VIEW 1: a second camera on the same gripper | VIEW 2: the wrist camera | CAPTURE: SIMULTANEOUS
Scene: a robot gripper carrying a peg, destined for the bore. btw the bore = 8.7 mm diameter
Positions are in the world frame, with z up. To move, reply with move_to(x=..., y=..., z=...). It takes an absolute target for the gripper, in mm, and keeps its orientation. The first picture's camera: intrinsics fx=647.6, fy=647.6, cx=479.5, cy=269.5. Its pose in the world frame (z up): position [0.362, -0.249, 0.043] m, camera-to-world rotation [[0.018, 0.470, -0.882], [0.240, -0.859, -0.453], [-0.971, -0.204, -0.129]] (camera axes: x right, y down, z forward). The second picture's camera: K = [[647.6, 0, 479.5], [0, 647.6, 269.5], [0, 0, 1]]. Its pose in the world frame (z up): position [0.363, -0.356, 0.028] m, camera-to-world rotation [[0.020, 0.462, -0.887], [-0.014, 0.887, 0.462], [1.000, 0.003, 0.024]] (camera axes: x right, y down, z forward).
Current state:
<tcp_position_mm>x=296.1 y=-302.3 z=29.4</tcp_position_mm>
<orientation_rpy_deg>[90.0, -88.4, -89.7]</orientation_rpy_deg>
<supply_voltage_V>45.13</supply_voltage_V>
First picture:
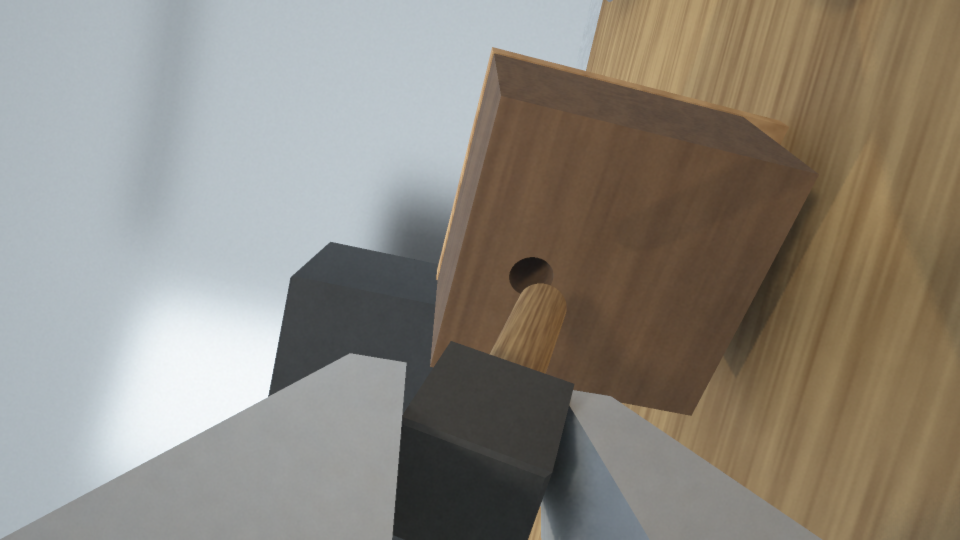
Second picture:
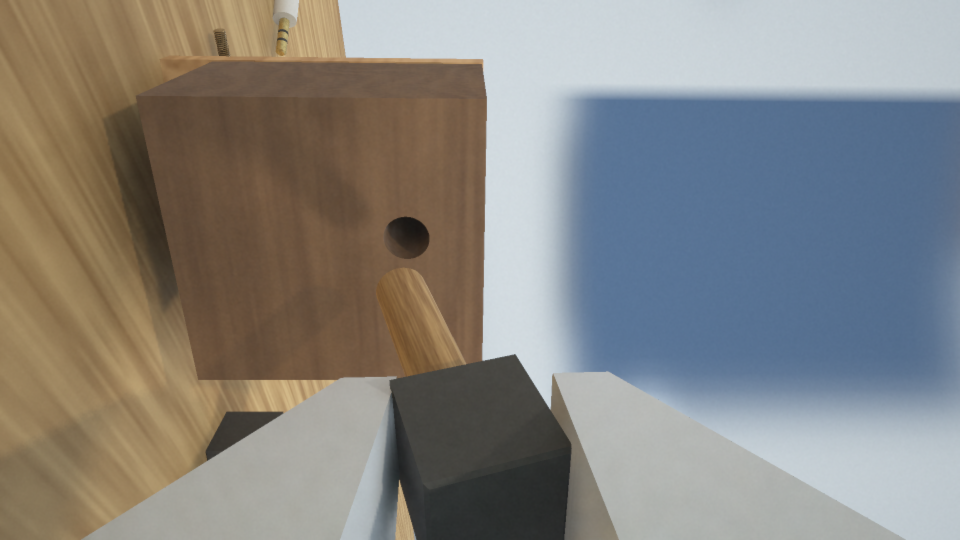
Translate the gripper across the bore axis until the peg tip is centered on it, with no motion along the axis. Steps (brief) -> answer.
Now at x=296.1 y=-302.3 z=29.4
Move by x=-0.1 y=-2.8 z=0.0
x: 296.1 - 0.1 = 296.0
y: -302.3 - 2.8 = -305.1
z: 29.4 + 0.0 = 29.4
Answer: move_to(x=296.0, y=-305.1, z=29.4)
